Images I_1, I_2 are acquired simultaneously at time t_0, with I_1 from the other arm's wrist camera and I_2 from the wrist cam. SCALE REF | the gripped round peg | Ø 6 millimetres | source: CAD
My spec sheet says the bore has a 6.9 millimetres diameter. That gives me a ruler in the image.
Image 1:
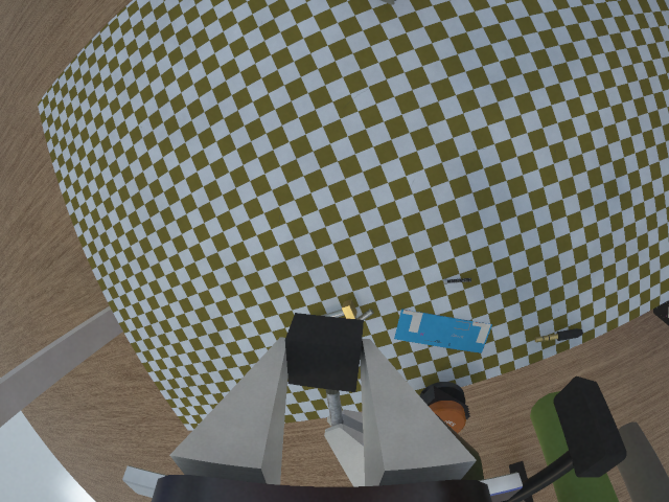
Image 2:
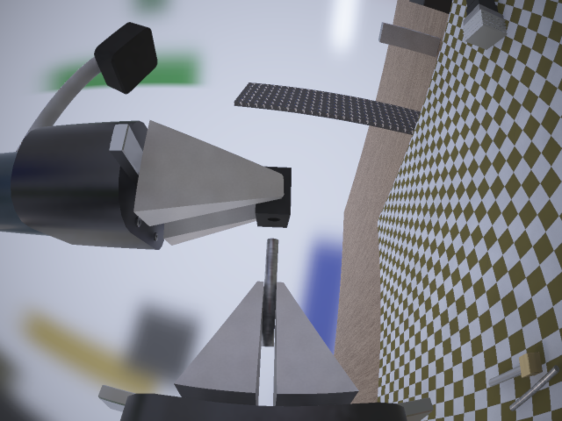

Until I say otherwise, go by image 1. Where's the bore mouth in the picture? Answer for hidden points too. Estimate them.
(332, 373)
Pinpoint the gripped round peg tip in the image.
(332, 390)
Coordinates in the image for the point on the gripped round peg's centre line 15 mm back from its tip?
(335, 410)
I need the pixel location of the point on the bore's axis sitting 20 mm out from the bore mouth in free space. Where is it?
(331, 402)
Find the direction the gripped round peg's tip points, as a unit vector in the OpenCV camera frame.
[-0.10, -0.90, -0.41]
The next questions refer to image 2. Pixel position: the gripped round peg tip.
(272, 240)
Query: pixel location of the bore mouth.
(273, 219)
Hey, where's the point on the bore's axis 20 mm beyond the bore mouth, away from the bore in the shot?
(272, 258)
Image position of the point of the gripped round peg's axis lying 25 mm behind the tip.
(270, 289)
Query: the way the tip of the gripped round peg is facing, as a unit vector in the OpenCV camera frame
[0.04, -0.91, 0.41]
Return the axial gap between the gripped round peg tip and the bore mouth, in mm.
10.8
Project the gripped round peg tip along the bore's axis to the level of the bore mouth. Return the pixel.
(273, 219)
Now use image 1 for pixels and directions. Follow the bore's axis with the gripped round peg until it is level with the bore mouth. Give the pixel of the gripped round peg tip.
(333, 374)
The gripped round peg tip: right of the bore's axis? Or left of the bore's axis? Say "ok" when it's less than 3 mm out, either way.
ok
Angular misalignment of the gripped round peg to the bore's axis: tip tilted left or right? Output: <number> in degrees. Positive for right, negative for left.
-8
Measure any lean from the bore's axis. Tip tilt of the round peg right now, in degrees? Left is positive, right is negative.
+8°
